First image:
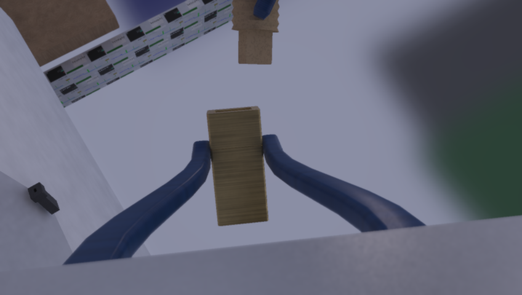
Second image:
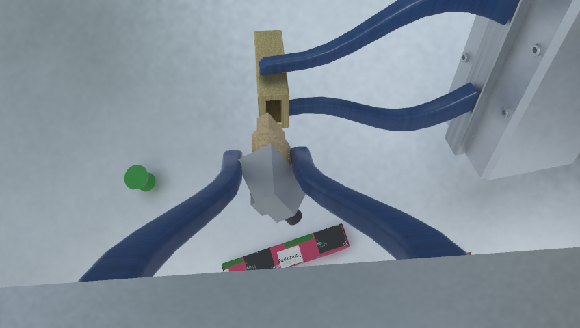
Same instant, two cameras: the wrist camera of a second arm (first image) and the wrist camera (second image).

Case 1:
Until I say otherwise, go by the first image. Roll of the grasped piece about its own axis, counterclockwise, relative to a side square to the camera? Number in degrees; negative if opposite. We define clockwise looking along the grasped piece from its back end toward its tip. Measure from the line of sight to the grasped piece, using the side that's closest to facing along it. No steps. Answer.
35.1
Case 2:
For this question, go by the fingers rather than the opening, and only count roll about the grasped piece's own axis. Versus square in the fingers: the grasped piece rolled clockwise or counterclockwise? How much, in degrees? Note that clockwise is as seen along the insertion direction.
Counterclockwise, 30.9 degrees
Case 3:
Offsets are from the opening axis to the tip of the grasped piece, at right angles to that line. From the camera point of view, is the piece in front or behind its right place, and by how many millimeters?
Behind, 2.3 mm
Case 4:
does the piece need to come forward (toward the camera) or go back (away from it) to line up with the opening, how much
forward, 2.3 mm
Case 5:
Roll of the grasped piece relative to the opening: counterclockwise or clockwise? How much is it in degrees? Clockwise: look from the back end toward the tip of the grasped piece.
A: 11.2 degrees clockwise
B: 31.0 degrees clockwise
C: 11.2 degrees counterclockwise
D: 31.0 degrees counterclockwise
D
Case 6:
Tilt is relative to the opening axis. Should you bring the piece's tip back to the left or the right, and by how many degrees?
The right, 5.7°
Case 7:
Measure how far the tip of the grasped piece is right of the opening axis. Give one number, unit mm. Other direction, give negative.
9.1
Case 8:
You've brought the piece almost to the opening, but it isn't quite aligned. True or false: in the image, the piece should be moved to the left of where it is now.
True
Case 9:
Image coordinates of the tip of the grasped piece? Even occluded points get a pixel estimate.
(255, 64)
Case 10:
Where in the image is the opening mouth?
(232, 109)
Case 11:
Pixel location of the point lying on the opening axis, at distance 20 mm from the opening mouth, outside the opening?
(227, 51)
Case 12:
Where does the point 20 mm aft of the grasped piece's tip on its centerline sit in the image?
(256, 4)
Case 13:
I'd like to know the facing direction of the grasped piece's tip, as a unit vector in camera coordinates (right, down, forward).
[-0.02, 0.98, 0.17]
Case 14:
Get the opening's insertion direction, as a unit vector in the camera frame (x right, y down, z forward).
[0.08, 0.98, 0.20]
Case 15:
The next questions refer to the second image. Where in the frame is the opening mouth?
(273, 112)
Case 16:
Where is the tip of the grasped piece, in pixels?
(270, 124)
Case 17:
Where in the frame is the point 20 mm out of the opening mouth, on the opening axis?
(277, 151)
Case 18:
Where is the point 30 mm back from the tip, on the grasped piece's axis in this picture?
(274, 187)
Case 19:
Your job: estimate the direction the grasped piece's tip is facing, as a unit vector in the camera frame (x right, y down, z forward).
[-0.06, -0.71, 0.70]
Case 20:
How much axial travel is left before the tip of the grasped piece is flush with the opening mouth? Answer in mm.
15.1 mm
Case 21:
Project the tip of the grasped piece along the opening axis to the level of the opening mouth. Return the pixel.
(268, 95)
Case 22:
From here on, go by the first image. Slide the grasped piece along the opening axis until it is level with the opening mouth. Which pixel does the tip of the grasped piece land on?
(258, 107)
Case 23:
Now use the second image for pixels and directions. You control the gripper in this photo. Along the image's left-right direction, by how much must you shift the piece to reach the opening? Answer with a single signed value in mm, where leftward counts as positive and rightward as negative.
-1.5 mm
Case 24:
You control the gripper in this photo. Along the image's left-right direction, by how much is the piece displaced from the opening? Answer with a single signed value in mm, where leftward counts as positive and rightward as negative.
+1.5 mm
